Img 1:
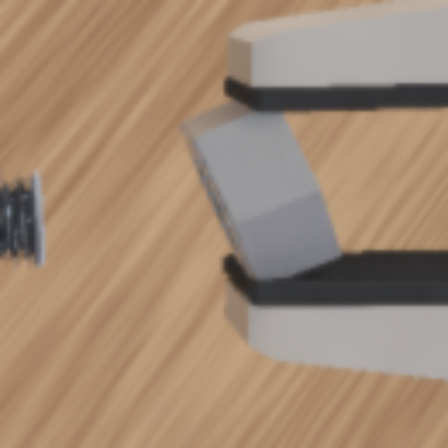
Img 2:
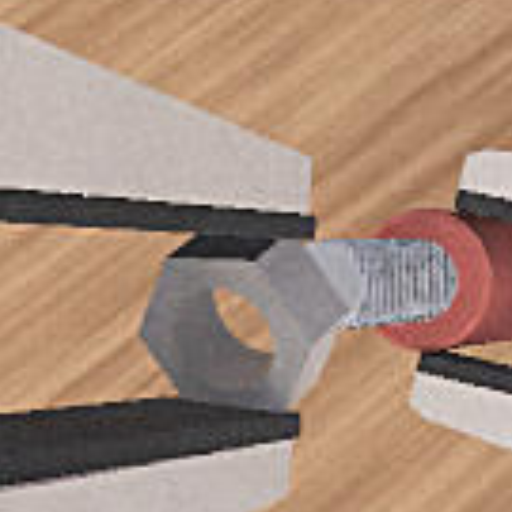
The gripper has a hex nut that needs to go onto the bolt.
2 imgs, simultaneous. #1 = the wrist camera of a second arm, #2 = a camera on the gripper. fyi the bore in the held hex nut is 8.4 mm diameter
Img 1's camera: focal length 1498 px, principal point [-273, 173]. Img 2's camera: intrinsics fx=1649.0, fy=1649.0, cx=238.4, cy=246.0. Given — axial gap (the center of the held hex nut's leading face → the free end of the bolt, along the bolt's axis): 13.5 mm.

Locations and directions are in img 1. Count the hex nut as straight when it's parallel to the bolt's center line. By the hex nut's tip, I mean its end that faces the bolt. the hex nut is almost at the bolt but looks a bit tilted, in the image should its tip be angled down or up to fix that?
its tip should be angled up.
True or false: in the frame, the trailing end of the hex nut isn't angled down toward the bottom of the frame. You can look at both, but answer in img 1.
True
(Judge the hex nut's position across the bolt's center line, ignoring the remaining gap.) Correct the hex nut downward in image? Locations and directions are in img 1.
Yes
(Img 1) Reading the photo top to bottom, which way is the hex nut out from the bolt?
Toward the top
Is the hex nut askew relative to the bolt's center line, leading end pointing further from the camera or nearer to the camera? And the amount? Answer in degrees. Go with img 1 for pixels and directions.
Further, 6°
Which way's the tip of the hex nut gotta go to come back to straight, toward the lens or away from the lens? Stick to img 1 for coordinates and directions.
Toward
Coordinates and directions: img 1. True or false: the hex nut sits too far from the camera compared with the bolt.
False
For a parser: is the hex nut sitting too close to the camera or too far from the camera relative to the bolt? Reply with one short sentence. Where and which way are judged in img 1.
It is too close to the camera.
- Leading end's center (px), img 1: [215, 204]
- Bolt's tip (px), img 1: [41, 219]
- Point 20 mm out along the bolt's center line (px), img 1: [298, 211]
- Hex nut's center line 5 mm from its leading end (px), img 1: [277, 179]
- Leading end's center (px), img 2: [262, 303]
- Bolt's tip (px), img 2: [322, 284]
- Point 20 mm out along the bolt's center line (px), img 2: [205, 290]
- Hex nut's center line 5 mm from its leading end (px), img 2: [233, 329]
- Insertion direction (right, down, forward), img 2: [0.48, 0.00, 0.88]
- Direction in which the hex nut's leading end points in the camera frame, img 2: [0.45, -0.37, 0.82]
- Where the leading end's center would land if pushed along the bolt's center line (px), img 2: [337, 298]
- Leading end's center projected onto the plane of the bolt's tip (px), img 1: [42, 210]
